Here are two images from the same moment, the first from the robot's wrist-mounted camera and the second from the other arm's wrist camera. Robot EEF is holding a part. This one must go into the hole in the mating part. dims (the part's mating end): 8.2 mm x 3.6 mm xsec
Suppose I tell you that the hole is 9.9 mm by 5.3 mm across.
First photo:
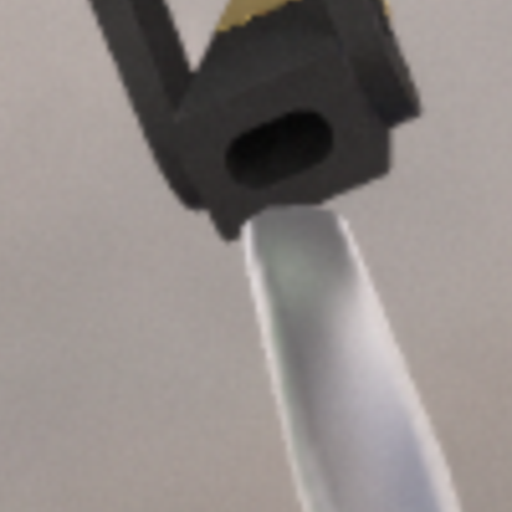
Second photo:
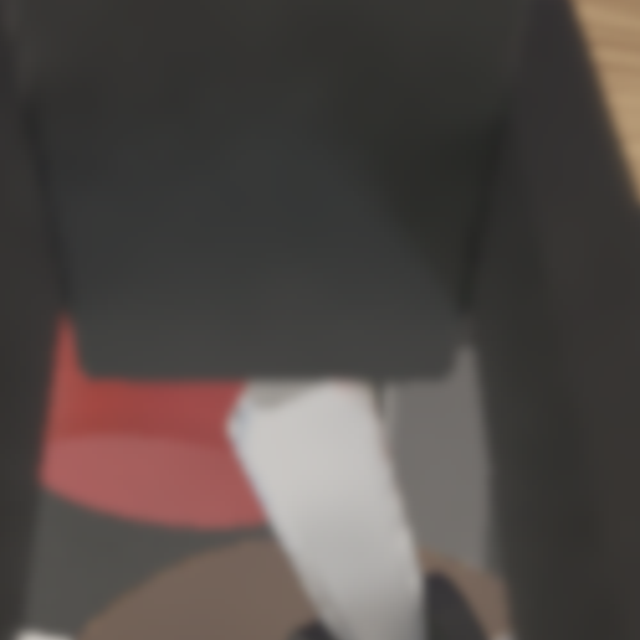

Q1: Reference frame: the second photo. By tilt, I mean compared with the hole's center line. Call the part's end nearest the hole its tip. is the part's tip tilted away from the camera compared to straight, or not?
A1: no
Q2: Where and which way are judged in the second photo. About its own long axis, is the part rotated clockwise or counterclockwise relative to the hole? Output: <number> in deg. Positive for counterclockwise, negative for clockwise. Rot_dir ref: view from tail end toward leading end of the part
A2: -23
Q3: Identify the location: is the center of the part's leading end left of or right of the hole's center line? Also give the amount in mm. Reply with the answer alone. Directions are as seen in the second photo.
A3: Right, 1.3 mm
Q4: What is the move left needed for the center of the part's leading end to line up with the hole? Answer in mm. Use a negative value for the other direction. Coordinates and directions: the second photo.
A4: +1.3
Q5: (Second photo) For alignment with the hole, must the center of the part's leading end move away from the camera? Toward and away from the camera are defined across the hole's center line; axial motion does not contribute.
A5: No
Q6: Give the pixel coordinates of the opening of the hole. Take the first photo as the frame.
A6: (279, 149)
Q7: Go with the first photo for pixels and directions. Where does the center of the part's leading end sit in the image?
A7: (290, 219)
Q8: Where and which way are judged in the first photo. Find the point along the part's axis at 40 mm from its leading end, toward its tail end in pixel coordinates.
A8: (355, 426)
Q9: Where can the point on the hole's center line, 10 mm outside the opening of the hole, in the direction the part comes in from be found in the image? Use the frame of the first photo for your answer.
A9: (271, 182)
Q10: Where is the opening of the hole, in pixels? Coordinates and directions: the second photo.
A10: (266, 266)
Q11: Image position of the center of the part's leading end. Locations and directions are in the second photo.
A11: (290, 381)
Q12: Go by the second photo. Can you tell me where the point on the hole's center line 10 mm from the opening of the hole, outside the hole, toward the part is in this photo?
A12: (266, 357)
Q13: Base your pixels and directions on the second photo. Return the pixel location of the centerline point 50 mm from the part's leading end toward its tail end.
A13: (372, 600)
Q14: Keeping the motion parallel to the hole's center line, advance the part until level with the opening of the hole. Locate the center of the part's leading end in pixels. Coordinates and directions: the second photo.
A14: (294, 235)
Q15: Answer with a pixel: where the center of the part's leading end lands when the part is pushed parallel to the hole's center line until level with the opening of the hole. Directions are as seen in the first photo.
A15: (300, 160)
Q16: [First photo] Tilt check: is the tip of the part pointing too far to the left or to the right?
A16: left
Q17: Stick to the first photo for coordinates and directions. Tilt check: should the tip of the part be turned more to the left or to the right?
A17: right
